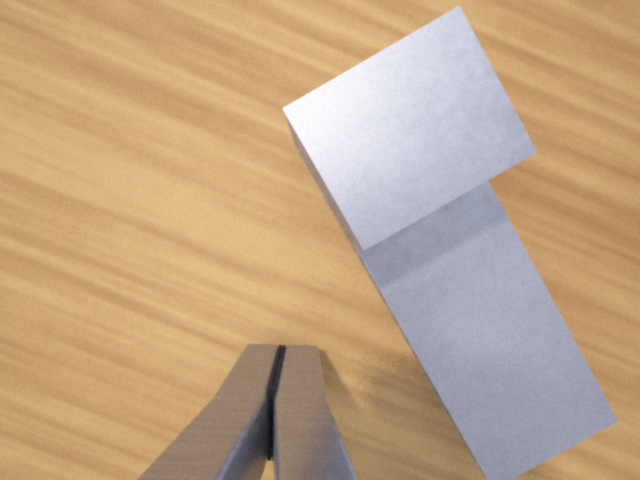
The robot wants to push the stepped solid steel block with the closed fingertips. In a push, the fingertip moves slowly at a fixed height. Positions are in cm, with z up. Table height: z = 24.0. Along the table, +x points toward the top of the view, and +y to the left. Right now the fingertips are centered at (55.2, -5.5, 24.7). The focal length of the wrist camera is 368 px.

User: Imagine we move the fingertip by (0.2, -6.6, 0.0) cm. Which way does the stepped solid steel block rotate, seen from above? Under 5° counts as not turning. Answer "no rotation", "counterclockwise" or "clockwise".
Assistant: counterclockwise
